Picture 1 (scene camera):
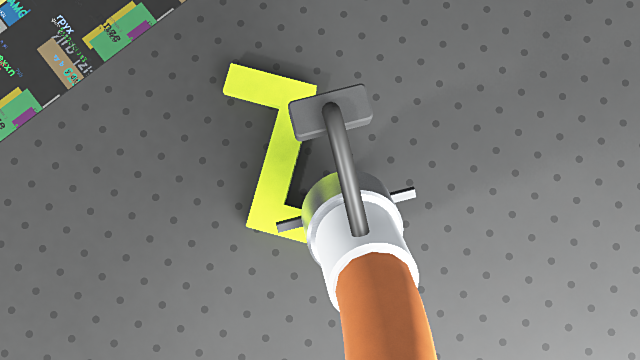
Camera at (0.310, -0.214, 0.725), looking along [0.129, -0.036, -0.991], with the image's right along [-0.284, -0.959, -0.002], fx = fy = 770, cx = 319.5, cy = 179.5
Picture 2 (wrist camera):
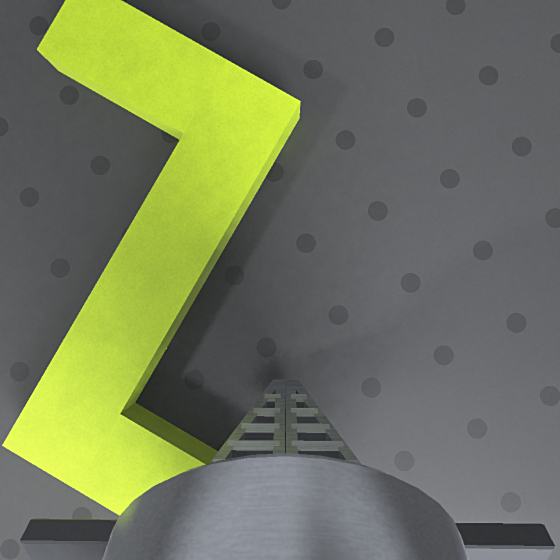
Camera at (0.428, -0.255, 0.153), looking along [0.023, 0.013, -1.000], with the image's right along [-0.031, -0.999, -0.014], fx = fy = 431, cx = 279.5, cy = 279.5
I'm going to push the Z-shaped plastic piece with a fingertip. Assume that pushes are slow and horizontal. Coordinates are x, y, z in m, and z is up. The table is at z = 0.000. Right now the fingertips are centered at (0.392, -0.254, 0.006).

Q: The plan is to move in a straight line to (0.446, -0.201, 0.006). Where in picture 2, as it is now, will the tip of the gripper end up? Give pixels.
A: (128, 242)

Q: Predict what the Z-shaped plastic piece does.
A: It slides along with almost no turn.
